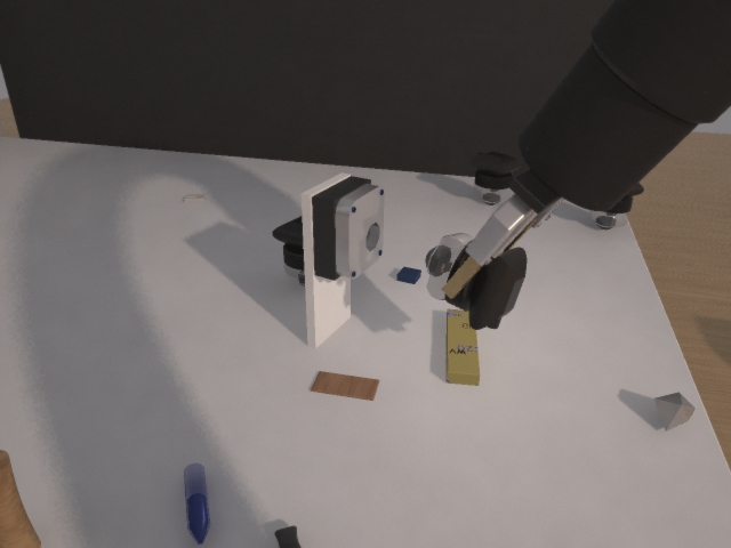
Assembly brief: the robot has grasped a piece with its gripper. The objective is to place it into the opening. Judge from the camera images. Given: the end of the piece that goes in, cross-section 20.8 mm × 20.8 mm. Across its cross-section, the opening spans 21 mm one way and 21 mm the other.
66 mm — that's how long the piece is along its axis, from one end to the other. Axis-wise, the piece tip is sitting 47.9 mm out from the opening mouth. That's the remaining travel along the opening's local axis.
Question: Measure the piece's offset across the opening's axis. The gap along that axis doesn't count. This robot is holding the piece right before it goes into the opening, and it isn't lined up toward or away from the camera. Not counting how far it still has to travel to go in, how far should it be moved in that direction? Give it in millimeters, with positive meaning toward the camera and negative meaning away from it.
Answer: -4.2 mm
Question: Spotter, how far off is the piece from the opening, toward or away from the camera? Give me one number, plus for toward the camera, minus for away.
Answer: +4.2 mm
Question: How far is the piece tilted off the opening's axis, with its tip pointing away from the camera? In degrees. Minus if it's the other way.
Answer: +5
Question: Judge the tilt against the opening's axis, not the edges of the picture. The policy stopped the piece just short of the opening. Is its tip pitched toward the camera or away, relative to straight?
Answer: Its tip is pitched away from the camera.
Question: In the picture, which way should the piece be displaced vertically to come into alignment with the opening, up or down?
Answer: Up
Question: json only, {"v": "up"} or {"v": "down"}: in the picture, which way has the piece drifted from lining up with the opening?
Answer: {"v": "down"}
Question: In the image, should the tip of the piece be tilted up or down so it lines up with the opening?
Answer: down
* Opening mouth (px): (373, 236)
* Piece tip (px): (429, 256)
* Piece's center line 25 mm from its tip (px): (460, 270)
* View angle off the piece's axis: 66°
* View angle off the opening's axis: 65°
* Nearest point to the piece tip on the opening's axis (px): (432, 250)
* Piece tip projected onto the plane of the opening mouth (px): (369, 242)
